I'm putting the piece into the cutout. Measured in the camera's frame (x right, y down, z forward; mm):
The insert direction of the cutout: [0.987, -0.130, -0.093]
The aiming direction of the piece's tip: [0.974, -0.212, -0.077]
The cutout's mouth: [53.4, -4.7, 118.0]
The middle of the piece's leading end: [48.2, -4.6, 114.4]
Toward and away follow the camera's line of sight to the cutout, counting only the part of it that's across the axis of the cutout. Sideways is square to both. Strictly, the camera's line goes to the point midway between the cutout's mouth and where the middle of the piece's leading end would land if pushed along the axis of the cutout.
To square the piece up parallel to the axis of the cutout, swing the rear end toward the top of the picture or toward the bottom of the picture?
up

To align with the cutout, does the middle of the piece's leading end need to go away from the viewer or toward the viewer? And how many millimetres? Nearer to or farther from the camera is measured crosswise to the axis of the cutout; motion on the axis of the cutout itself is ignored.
away, 4.0 mm

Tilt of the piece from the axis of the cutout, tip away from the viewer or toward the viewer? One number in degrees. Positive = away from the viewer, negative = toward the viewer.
0.8
